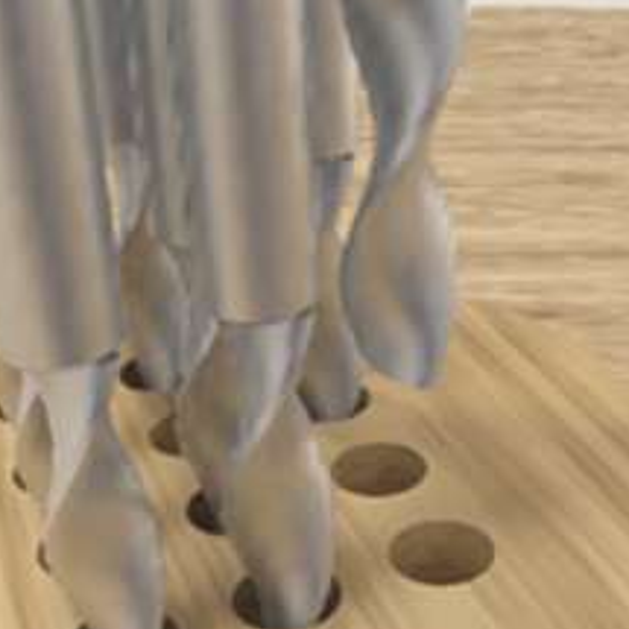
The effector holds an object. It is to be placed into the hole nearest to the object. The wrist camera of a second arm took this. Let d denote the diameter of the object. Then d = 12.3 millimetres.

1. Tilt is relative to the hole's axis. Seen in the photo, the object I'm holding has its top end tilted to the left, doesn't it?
No
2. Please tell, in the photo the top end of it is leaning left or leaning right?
right
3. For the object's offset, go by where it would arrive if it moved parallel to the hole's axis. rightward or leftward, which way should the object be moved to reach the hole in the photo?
rightward
